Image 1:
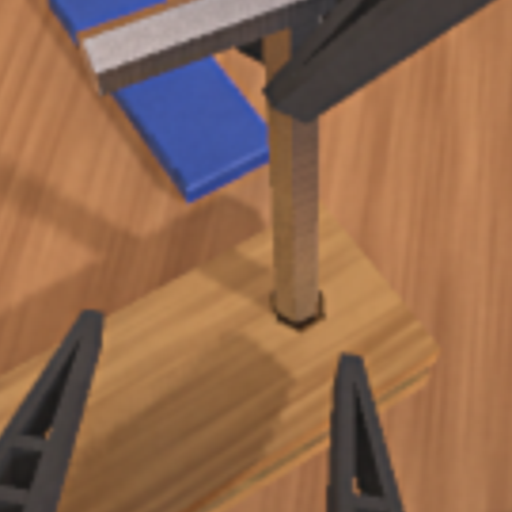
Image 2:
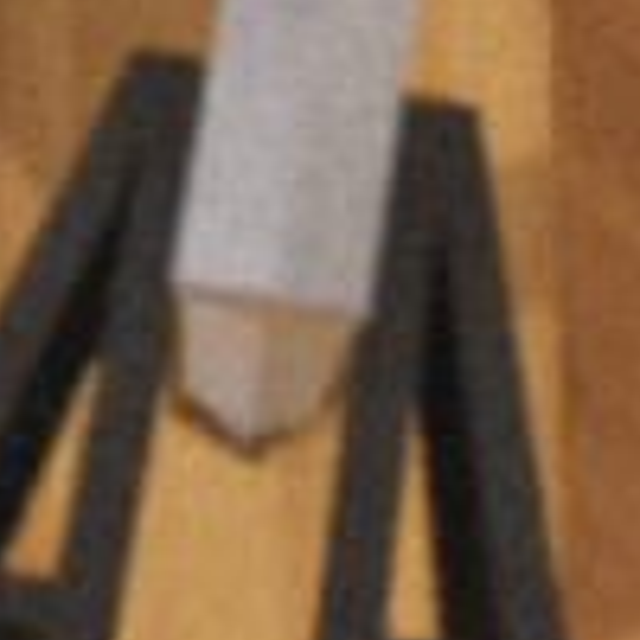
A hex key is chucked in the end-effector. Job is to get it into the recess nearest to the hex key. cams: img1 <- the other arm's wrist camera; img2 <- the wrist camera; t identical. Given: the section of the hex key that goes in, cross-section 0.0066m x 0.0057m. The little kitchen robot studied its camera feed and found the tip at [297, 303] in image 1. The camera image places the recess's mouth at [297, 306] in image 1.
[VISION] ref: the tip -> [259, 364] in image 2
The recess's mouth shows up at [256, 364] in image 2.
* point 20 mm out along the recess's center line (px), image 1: [309, 232]
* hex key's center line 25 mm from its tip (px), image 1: [295, 202]
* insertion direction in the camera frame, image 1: [0.00, 0.56, 0.83]
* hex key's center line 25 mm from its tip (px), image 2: [268, 309]
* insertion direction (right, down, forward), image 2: [0.08, 0.22, 0.97]
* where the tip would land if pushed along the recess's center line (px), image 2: [259, 365]
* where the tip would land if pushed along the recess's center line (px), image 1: [297, 305]

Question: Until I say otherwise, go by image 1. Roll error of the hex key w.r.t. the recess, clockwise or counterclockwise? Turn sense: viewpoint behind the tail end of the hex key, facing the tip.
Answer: clockwise

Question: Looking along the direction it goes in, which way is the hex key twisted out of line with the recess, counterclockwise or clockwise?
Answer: It's twisted 9.7° clockwise out of line.

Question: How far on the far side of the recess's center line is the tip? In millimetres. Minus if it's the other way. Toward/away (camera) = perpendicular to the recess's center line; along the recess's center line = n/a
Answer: 0.1

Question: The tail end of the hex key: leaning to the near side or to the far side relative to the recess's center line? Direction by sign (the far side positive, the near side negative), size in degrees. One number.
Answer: 1.3

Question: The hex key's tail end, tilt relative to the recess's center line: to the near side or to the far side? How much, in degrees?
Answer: 1.3° to the far side

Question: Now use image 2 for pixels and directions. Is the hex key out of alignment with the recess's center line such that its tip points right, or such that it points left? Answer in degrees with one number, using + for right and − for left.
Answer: -4.3
